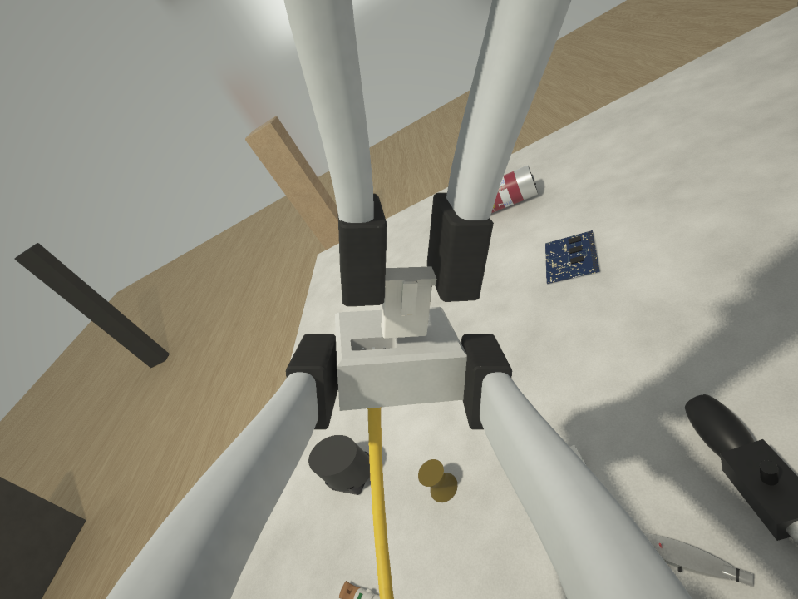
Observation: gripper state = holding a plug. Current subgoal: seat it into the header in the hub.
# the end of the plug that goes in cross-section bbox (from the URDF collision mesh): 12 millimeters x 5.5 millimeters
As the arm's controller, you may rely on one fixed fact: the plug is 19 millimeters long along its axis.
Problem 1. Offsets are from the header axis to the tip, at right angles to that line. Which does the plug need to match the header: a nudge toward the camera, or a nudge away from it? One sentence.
It needs a nudge toward the camera.
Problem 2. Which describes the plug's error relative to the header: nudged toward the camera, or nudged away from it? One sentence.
It's nudged away from the camera.
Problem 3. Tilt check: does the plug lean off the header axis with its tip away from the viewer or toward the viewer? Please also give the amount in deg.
away, 8°
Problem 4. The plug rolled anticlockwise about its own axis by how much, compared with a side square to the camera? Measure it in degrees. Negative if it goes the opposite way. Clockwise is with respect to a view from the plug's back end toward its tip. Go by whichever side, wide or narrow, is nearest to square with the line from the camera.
12
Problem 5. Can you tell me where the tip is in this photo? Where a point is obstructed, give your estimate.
(403, 331)
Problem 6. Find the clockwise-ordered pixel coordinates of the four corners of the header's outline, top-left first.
(350, 339), (394, 336), (397, 347), (351, 351)
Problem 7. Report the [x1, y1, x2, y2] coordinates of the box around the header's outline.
[350, 336, 397, 351]
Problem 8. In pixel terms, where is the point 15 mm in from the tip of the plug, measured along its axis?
(406, 285)
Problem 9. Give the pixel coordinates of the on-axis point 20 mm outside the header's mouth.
(373, 276)
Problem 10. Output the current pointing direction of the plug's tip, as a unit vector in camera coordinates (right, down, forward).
[-0.05, 0.82, 0.57]
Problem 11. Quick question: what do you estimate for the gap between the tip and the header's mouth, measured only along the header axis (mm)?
3.1 mm
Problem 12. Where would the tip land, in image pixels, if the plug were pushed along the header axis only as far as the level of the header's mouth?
(403, 341)
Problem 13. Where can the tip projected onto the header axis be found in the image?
(373, 333)
